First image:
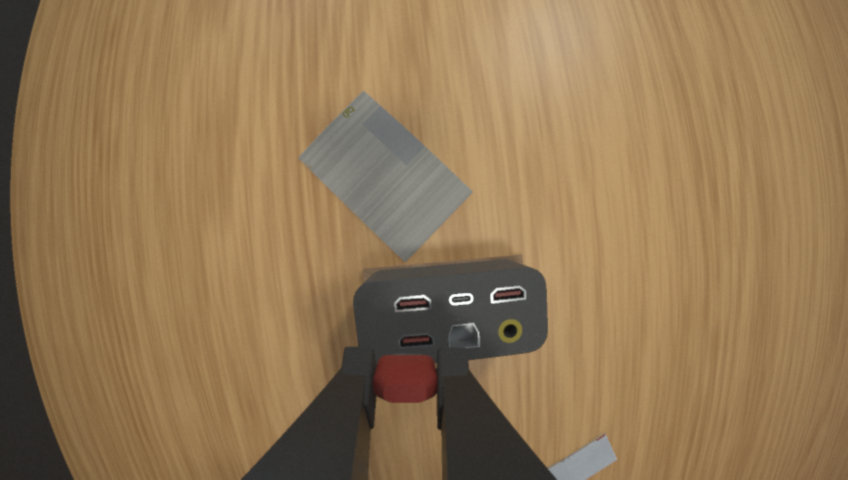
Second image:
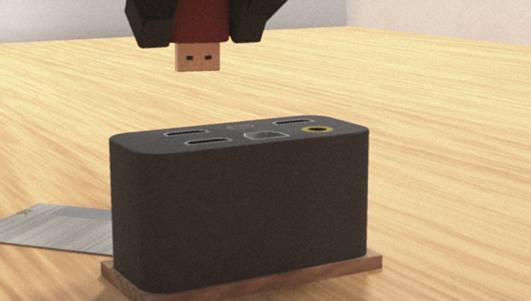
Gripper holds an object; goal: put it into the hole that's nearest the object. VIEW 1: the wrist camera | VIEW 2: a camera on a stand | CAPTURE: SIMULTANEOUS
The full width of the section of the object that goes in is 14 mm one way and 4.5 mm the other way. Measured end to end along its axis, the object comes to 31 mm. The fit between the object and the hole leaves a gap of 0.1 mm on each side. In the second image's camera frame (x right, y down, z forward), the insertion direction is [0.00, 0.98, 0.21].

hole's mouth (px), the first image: (416, 340)
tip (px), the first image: (406, 358)
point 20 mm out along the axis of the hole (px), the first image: (415, 355)
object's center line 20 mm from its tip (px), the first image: (405, 379)
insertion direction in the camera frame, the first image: [-0.01, -0.03, 1.00]
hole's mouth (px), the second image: (207, 141)
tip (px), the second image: (196, 70)
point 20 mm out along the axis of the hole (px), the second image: (206, 79)
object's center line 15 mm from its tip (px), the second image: (196, 22)
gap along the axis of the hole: 22.8 mm
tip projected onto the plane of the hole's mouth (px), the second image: (197, 142)
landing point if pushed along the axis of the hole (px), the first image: (408, 341)
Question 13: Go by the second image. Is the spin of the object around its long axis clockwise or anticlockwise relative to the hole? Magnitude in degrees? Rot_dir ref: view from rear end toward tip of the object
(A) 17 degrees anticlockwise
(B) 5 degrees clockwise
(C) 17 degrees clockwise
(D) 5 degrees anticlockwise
B
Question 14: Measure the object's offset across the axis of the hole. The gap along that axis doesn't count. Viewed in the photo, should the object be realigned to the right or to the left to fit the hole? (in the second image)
Right
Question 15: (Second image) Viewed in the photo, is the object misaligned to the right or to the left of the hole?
Left
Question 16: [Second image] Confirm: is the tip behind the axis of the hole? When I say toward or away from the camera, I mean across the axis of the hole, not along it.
no
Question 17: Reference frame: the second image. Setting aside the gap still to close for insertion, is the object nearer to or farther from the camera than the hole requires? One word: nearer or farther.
nearer
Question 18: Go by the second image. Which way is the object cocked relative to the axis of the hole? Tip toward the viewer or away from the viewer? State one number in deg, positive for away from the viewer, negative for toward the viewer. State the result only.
0
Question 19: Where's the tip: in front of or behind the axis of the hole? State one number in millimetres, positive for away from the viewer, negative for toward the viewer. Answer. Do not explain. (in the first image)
0.5
